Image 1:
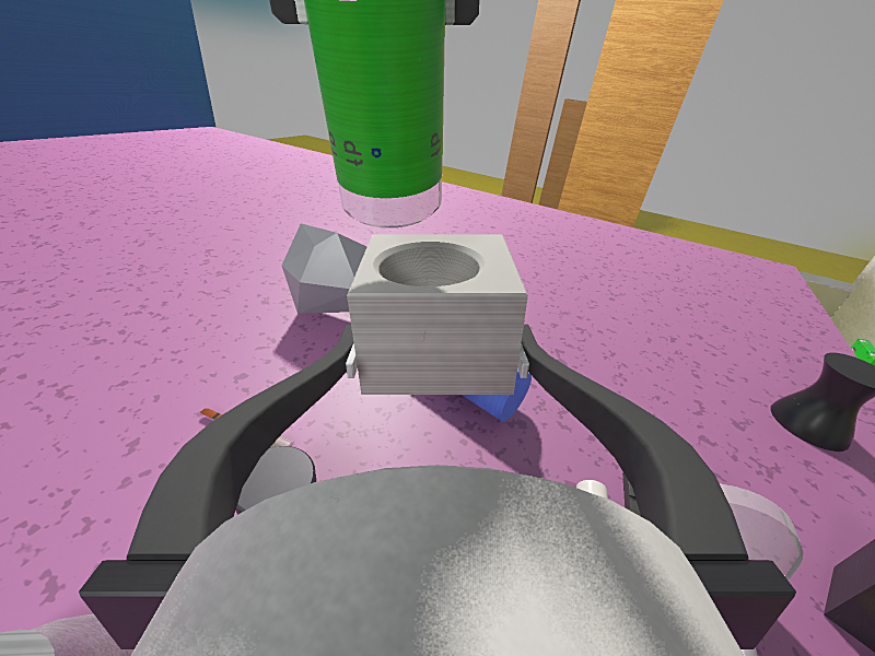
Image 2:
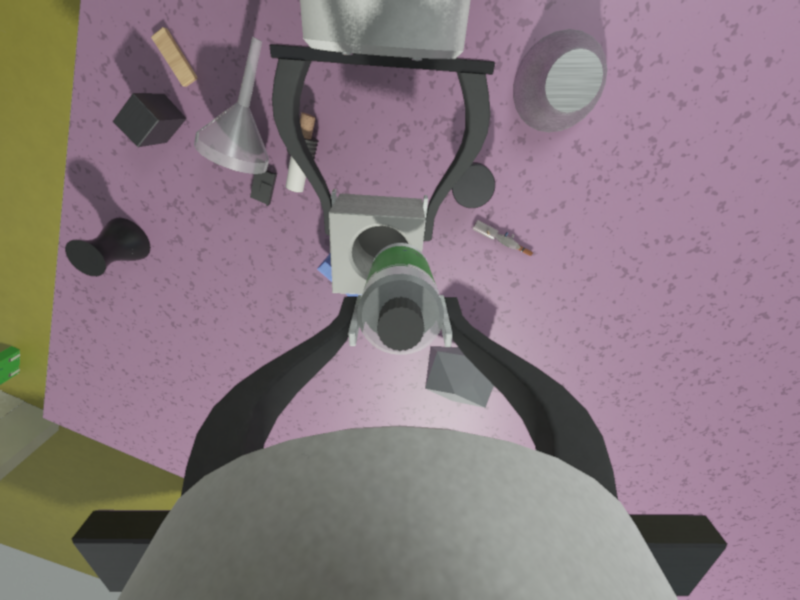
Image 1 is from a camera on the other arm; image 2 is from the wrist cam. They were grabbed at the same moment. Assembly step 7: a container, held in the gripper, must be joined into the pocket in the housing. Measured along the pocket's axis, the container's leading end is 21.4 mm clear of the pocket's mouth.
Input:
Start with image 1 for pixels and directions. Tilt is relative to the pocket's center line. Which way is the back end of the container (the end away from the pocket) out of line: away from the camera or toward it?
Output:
Toward it
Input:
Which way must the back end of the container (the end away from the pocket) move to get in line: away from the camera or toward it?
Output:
Away from the camera
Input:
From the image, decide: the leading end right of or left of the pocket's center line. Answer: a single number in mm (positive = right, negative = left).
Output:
-12.6
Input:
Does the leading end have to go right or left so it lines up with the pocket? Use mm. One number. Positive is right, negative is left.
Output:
12.6
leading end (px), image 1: (392,204)
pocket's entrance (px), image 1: (429,261)
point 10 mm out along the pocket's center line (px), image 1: (428,236)
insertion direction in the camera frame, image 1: [0.00, 0.84, 0.55]
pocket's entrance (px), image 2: (381,255)
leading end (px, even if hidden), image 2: (400,271)
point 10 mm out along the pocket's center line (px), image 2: (380,262)
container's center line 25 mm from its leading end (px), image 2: (400,282)
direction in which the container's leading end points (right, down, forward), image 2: [0.00, -0.32, 0.95]
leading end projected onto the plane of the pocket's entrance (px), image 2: (400,256)
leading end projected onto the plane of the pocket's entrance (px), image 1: (396,261)
